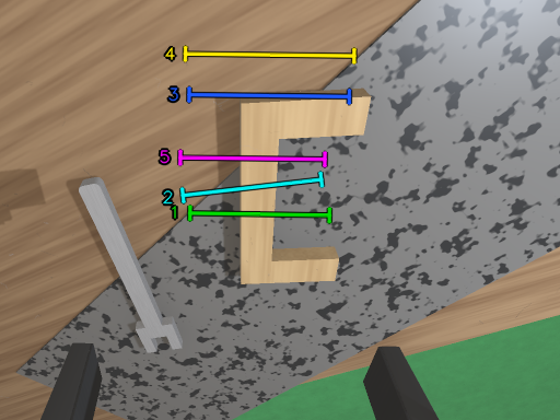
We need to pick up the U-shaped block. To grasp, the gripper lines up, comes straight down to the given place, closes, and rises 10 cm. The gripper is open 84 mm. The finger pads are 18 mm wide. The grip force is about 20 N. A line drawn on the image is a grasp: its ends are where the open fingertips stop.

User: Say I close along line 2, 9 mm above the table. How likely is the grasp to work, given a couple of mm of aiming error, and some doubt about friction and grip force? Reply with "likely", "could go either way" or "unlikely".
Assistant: likely
